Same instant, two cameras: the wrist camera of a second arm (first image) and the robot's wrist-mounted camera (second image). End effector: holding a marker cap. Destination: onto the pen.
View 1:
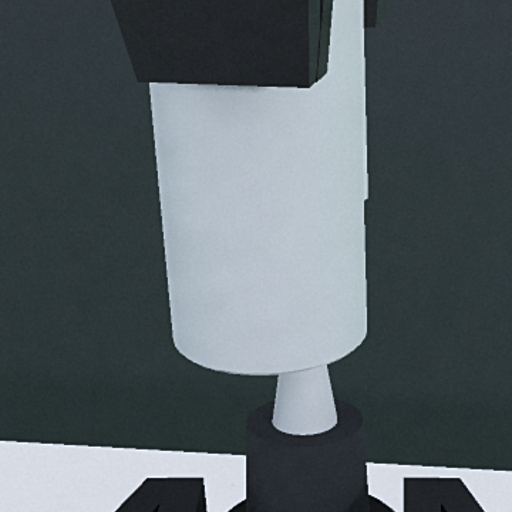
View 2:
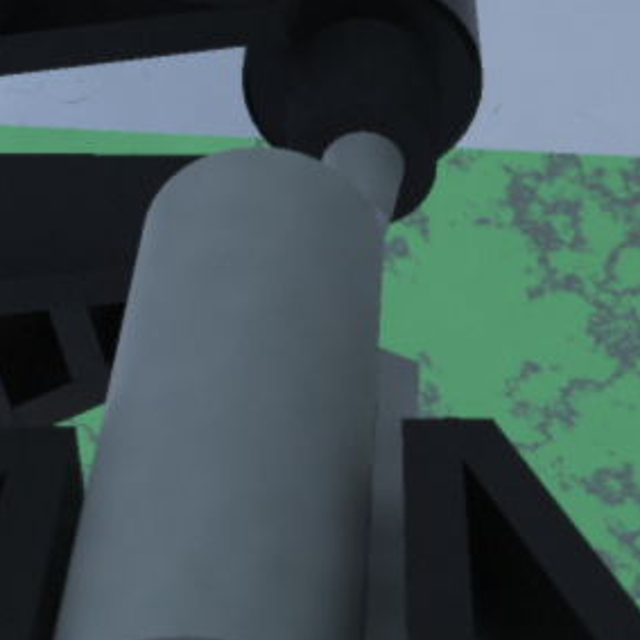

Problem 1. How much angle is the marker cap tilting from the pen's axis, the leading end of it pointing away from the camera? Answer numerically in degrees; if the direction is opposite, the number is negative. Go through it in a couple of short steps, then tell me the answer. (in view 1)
If it were straight, the marker cap would be seen about 68° from end-on
It's seen about 66° from end-on
Its back end leans 68 - 66 = 2° towards the camera, so its leading end points away from the camera
Answer: 2
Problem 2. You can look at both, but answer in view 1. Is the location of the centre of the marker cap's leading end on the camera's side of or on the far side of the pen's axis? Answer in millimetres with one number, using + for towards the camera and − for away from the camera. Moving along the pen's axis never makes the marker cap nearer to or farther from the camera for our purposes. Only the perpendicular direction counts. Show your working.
View 1: leading end at [270, 334], pen at [302, 344]
View 2: leading end at [263, 245], pen at [362, 226]
Let g be the gap along the axis, d the offset away from view 1's camera, and s the offset to the right in view 1
s ≈ -2.4 mm
In view 1 it looks 0.8 mm out along the axis: 0.92 g + 0.39 d = 0.8
In view 2 it looks -5.9 mm across the axis (right is positive): 0.96 d + 0.28 s = -5.9
Solving: g = 3.2 mm, d = -5.4 mm
Answer: 5.4
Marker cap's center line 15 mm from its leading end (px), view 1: [259, 138]
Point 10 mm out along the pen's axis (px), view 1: [298, 223]
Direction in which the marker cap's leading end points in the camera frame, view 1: [0.01, 0.90, 0.43]
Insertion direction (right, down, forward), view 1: [0.00, 0.92, 0.40]
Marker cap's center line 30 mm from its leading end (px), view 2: [215, 601]
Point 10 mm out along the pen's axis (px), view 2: [362, 325]
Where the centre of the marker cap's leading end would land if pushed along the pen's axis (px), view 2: [265, 215]
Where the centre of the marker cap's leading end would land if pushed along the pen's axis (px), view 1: [272, 373]
